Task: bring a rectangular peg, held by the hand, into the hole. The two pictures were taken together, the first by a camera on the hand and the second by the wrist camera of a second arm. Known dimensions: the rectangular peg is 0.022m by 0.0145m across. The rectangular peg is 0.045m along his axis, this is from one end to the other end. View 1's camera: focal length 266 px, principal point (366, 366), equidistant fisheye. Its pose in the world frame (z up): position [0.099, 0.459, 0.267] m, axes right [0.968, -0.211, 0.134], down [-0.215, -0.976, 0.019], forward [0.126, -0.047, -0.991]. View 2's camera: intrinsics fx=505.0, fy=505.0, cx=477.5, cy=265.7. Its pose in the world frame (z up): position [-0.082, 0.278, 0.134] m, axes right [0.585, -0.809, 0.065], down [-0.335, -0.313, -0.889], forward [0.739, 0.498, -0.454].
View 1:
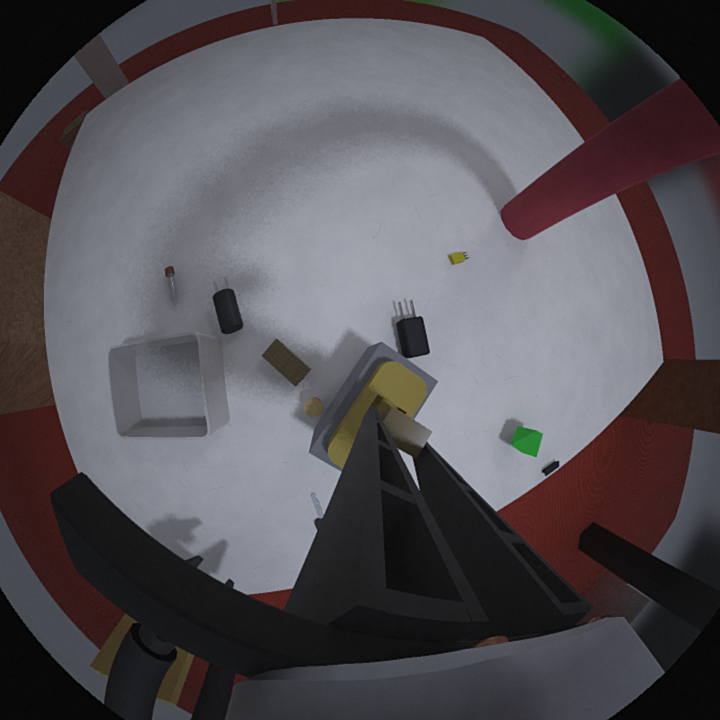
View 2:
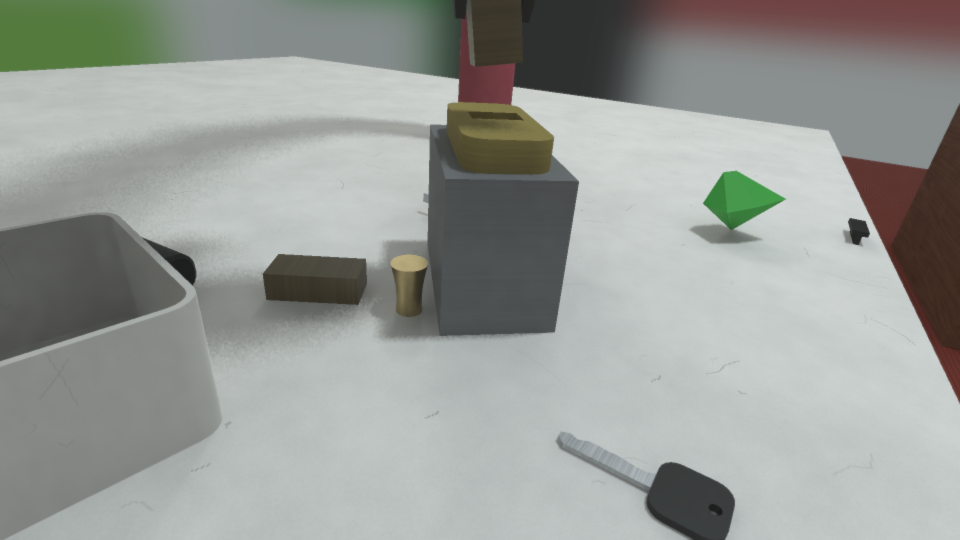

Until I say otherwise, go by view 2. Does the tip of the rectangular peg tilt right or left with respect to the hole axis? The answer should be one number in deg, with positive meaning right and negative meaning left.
7
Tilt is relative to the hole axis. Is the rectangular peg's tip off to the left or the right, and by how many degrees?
The right, 7°
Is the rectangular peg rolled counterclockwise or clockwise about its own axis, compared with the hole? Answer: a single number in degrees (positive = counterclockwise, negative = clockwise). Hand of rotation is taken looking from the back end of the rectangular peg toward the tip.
2
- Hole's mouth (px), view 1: (385, 413)
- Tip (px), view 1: (391, 419)
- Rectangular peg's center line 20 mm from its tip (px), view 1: (396, 425)
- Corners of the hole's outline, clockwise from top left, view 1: (378, 393), (406, 412), (393, 433), (364, 415)
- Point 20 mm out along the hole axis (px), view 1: (392, 420)
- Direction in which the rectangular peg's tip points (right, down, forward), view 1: [-0.03, 0.06, 1.00]
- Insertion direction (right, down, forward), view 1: [-0.13, -0.02, 0.99]
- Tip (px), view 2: (495, 63)
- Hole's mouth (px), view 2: (495, 115)
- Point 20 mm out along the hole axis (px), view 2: (498, 71)
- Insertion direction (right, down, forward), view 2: [-0.06, 0.89, 0.45]
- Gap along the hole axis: 24 mm
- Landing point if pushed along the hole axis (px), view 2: (491, 115)
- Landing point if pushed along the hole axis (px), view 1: (384, 412)
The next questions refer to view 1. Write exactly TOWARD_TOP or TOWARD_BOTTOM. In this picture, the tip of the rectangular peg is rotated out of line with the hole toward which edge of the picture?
TOWARD_BOTTOM
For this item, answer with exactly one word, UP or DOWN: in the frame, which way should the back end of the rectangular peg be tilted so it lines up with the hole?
DOWN
